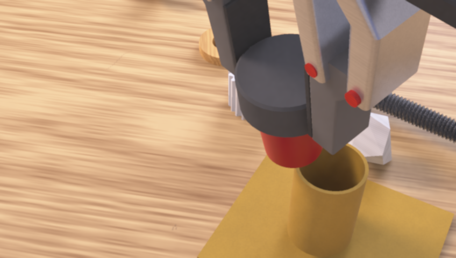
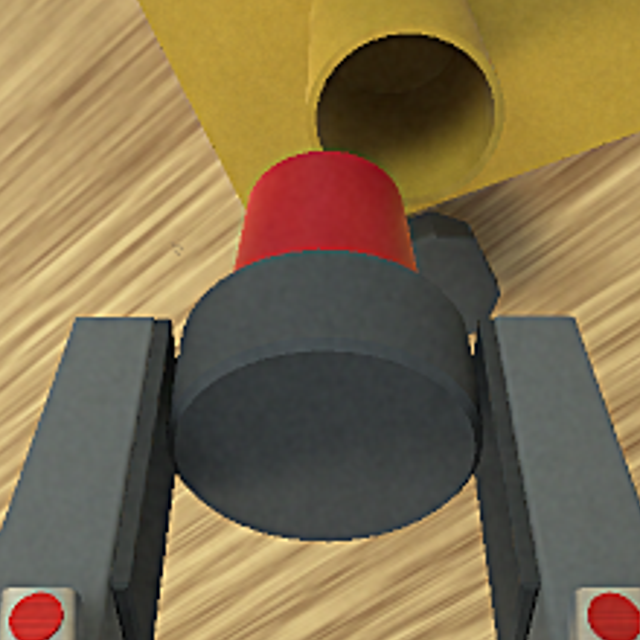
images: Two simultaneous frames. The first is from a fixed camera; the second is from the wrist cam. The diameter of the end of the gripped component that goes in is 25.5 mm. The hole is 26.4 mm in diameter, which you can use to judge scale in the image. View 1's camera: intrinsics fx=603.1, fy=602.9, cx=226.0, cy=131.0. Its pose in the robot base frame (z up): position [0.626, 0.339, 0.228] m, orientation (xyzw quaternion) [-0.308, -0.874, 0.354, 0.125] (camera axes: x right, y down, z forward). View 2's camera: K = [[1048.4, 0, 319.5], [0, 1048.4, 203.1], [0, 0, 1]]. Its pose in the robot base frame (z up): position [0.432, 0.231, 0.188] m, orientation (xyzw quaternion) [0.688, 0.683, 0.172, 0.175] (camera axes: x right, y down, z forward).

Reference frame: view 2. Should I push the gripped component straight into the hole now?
No. Tilt the gripped component's tail end 10° toward the camera, pivoting on its tip. Move the gripped component 12.7 mm right and 9.6 mm toward the camera. Then slide it straight in.
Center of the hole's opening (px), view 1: [331, 165]
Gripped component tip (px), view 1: [293, 144]
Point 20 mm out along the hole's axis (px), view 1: [338, 130]
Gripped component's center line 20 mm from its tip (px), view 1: [290, 111]
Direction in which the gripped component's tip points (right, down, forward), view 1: [0.14, 0.61, 0.78]
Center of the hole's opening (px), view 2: [405, 118]
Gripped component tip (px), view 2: [325, 214]
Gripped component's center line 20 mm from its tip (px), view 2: [325, 312]
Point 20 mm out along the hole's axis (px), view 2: [415, 180]
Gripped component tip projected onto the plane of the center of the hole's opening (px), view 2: [325, 183]
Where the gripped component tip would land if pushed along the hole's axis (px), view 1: [291, 160]

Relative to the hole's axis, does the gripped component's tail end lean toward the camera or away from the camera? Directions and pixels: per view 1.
Toward
